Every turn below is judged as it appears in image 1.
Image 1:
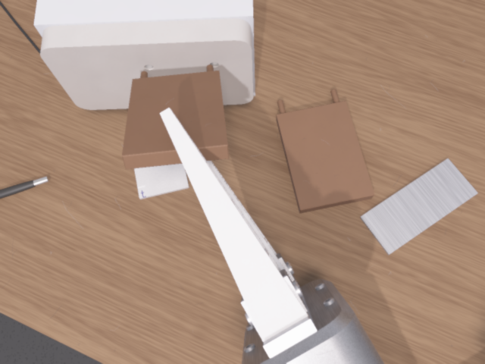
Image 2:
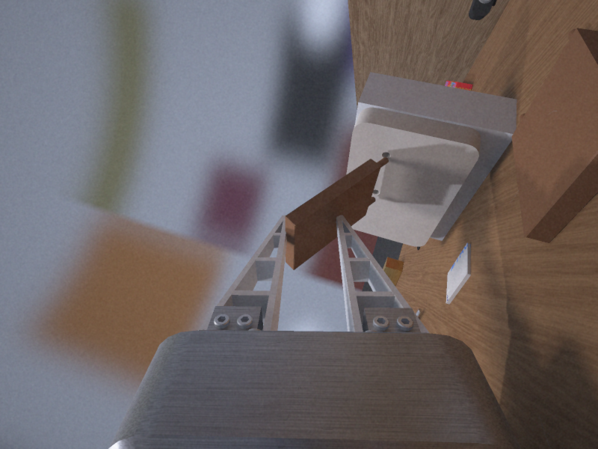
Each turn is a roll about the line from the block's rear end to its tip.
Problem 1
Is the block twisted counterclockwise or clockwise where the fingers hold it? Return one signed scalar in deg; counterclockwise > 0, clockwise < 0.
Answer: -5.2
